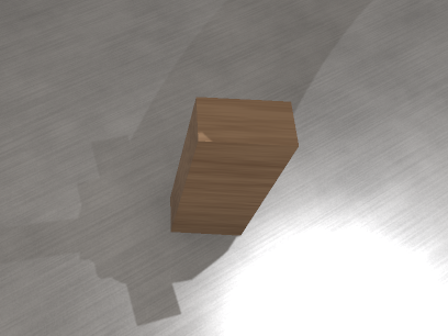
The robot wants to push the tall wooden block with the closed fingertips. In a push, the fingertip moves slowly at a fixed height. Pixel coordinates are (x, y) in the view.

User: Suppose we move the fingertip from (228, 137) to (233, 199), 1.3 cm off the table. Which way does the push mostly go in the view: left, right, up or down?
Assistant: down

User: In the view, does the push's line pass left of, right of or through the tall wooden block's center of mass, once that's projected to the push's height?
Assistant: Right of it

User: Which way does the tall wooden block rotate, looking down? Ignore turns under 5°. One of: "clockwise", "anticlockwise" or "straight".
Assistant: clockwise
